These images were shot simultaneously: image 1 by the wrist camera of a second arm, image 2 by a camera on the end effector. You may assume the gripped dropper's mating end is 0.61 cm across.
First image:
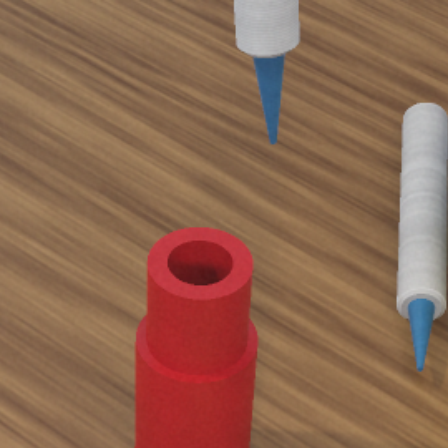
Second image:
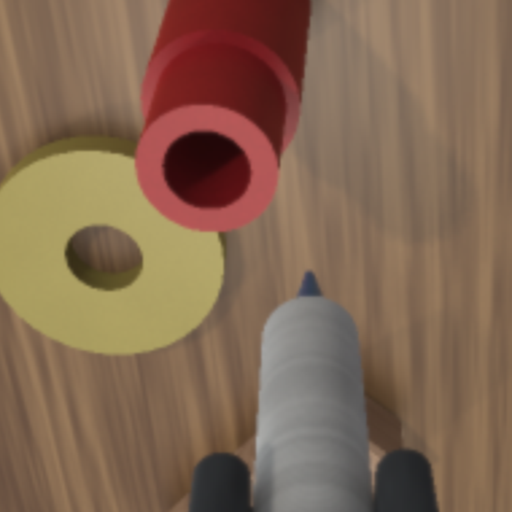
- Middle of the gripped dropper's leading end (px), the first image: (273,142)
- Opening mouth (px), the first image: (200,262)
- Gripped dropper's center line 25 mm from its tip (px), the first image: (266,12)
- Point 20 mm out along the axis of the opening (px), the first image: (203,178)
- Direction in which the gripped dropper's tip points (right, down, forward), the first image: [0.11, 0.78, 0.62]
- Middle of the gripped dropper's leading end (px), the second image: (309,274)
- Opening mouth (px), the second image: (206,170)
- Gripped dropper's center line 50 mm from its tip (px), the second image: (313,475)
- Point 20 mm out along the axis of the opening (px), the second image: (190,248)
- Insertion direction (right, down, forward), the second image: [0.00, -0.62, 0.78]
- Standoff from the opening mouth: 21 mm
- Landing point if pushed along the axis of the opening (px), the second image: (316,190)
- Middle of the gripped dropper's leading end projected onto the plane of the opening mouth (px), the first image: (266,231)

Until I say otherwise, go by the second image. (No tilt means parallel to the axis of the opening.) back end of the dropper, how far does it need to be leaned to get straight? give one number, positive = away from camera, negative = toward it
+11°

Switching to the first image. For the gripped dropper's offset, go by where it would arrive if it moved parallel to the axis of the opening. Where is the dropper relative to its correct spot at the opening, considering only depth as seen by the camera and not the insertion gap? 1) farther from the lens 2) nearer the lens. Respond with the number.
1

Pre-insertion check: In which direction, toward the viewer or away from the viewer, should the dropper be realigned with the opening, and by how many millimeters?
Toward the viewer, 9 mm

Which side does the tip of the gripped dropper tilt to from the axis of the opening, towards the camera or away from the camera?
Towards

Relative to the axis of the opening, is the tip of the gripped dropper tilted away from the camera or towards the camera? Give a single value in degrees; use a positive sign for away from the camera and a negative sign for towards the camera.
-9
